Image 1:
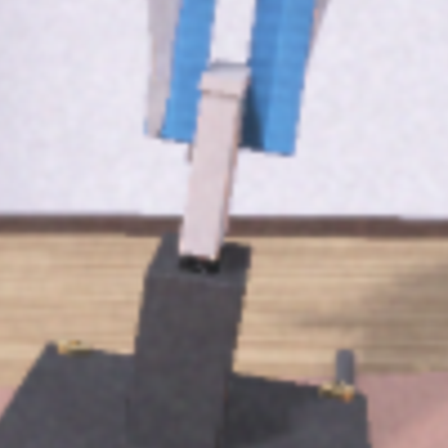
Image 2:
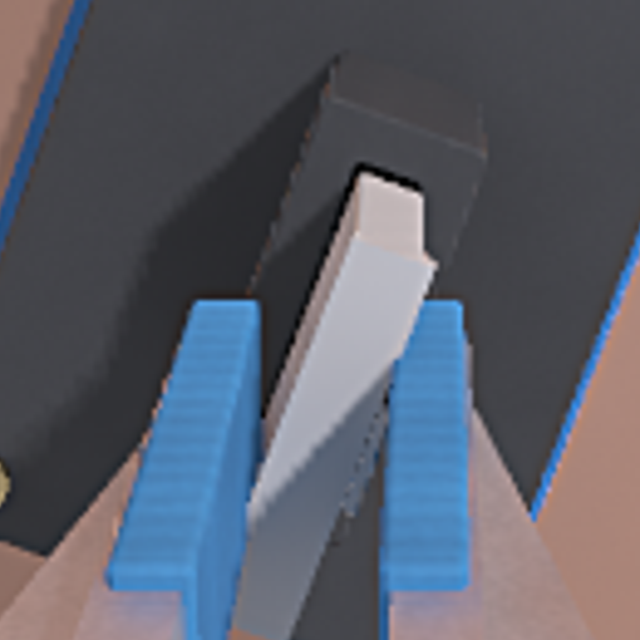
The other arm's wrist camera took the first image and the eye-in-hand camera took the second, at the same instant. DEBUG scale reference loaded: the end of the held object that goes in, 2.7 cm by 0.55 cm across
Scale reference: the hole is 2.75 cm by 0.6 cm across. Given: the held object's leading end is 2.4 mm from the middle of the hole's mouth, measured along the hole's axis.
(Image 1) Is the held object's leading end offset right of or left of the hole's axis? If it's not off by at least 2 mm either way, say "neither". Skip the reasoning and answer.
neither

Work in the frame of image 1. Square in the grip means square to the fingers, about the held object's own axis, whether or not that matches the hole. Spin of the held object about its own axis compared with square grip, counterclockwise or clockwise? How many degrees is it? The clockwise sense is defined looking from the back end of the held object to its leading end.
21.3° clockwise

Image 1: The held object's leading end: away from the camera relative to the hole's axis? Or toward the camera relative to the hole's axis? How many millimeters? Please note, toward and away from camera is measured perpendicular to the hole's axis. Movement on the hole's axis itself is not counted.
0.1 mm away

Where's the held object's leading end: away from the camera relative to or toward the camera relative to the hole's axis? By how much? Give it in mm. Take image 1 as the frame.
0.1 mm away
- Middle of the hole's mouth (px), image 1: (202,256)
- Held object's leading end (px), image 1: (203,241)
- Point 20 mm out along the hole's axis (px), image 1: (222,124)
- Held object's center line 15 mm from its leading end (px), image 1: (218,141)
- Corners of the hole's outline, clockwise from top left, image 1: (188,238), (226,245), (217,276), (176,269)
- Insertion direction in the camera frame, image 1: [-0.15, 0.94, 0.31]
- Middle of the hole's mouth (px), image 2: (333,325)
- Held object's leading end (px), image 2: (333,335)
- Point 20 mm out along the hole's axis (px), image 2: (320,405)
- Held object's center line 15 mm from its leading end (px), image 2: (325,394)
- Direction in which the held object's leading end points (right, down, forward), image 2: [-0.02, -0.09, 1.00]
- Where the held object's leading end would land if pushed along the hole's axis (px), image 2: (334,326)
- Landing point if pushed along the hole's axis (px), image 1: (201,256)
